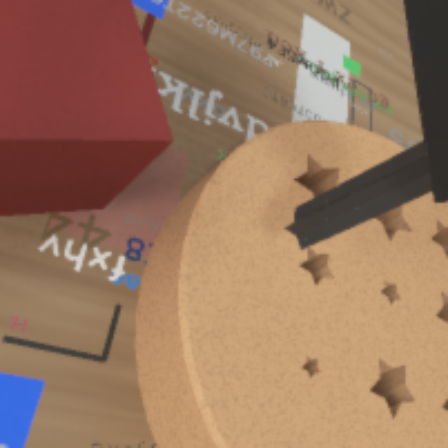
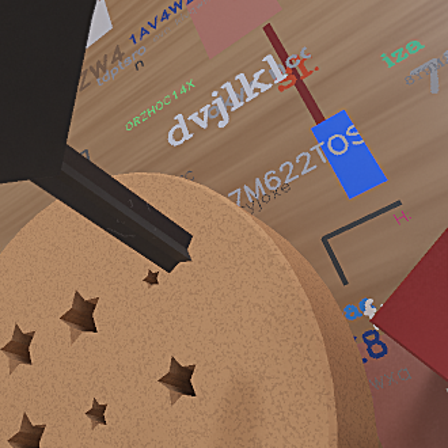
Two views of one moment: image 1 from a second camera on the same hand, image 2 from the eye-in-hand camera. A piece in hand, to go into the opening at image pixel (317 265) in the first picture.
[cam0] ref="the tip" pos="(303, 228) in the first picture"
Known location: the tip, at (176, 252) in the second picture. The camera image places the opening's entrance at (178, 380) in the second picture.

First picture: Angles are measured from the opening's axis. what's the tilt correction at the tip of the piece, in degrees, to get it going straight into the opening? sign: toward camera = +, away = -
+6°
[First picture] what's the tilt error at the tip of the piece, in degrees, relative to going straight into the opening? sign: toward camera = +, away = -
-6°
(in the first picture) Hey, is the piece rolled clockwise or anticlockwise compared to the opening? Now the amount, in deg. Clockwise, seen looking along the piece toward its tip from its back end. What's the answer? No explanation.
anticlockwise, 2 deg
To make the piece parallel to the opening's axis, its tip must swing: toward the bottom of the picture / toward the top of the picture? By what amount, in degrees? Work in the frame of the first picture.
down, 6 deg
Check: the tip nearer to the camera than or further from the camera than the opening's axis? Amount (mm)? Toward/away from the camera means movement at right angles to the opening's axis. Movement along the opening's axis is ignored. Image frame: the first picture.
nearer, 35.9 mm
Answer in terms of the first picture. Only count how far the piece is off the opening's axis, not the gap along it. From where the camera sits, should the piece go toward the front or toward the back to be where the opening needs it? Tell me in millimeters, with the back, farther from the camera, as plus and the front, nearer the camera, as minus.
+35.9 mm
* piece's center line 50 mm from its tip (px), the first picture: (425, 170)
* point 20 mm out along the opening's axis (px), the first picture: (352, 243)
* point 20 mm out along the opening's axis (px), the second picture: (141, 367)
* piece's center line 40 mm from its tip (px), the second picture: (80, 184)
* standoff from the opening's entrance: 40.8 mm
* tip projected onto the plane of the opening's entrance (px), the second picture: (250, 291)
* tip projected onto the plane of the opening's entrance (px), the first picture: (226, 282)
